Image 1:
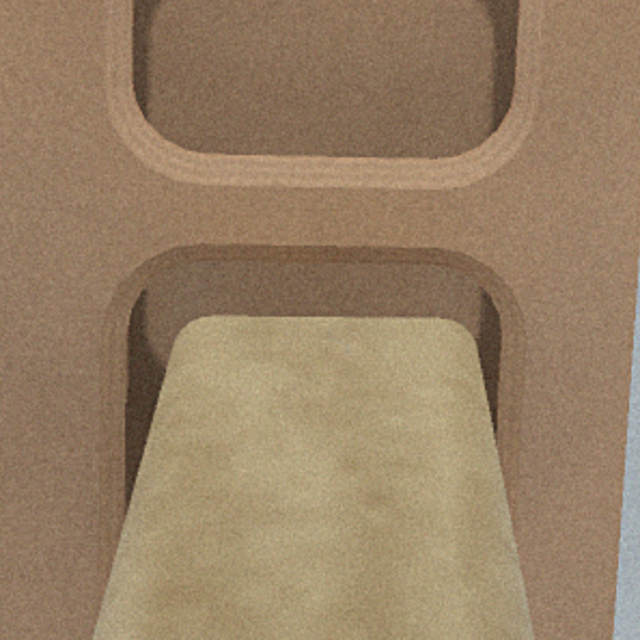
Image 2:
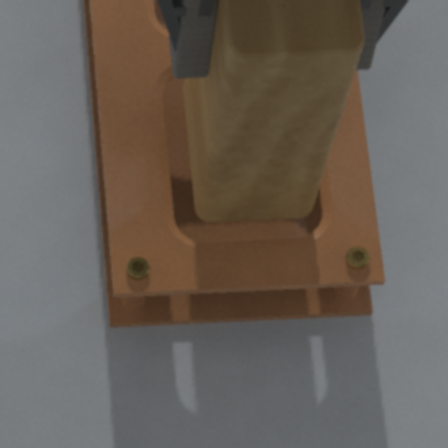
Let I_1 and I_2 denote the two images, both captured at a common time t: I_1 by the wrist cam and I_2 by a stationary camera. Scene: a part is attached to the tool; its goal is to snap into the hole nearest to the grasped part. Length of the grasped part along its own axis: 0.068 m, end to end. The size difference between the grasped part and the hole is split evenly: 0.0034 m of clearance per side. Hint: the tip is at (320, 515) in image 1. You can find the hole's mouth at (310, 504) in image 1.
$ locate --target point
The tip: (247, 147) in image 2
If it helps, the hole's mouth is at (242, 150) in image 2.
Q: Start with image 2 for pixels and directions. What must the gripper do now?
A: It's lined up and straight, so slide it straight in.
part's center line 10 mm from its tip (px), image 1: (317, 596)
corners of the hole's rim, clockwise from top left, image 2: (160, 69), (305, 62), (326, 235), (176, 242)
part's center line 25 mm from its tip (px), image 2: (261, 88)
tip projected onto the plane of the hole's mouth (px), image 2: (246, 150)
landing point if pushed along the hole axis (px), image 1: (320, 504)
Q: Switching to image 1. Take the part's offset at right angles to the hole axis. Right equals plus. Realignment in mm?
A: -0.9 mm
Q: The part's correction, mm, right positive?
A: -0.9 mm
